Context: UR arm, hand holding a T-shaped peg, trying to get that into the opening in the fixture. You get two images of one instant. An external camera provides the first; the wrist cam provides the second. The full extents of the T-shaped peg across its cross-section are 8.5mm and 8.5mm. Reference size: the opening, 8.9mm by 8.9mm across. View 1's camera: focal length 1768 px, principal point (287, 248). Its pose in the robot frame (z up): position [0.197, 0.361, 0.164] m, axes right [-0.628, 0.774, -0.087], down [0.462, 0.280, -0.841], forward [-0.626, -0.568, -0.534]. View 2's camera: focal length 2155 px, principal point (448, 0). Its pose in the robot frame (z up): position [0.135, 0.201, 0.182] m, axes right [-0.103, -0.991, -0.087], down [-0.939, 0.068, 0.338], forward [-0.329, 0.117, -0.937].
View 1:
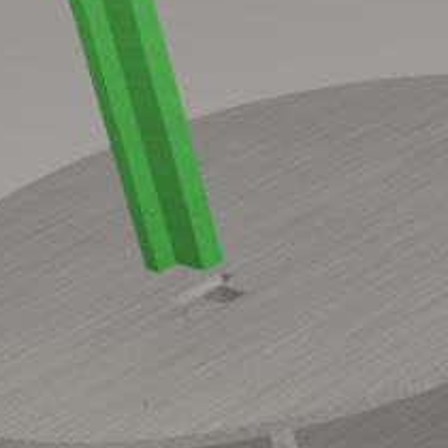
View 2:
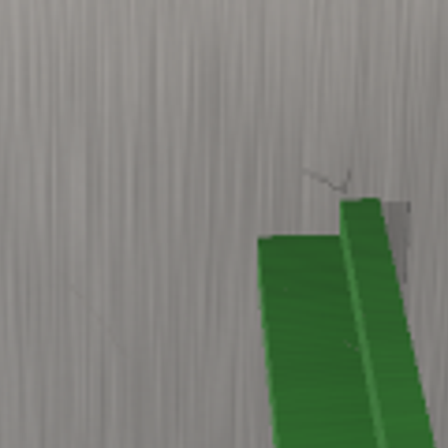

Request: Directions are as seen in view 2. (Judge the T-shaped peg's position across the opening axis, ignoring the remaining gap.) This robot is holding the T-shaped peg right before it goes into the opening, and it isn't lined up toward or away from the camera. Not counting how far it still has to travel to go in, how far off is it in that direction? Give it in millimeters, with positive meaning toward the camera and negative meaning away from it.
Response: +4.0 mm
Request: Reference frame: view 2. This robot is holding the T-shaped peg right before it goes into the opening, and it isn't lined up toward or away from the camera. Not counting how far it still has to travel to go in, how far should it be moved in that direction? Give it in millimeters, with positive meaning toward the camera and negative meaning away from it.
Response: -4.0 mm
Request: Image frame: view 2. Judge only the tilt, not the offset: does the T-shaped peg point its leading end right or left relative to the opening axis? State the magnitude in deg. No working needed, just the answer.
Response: 0°
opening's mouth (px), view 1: (214, 292)
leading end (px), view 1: (193, 260)
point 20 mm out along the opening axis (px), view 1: (175, 147)
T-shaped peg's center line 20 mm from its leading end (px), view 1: (151, 110)
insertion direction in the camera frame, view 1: [0.23, 0.90, 0.38]
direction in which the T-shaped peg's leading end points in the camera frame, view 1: [0.23, 0.90, 0.38]
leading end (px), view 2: (317, 254)
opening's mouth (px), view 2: (347, 255)
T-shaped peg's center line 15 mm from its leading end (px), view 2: (334, 362)
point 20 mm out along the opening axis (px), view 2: (373, 396)
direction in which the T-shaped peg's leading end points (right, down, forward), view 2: [-0.13, -0.35, 0.93]
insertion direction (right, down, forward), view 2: [-0.13, -0.35, 0.93]
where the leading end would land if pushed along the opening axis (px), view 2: (311, 212)
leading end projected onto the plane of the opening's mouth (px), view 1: (206, 308)
